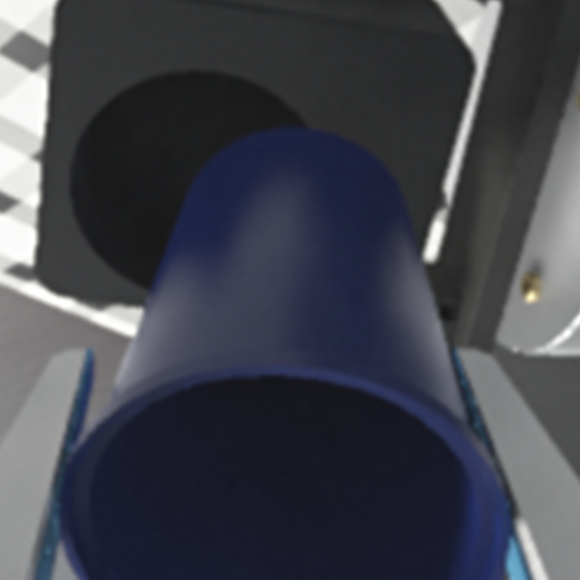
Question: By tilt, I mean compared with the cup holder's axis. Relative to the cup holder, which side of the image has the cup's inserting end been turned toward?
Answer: Right

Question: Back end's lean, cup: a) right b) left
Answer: b

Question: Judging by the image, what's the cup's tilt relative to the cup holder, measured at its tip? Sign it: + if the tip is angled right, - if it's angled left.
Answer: 5°

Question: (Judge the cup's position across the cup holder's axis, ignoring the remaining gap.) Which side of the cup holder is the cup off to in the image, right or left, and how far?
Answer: Right, 14.1 mm

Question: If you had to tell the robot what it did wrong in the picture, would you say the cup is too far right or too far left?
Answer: I'd say it's too far right.

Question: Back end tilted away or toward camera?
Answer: away
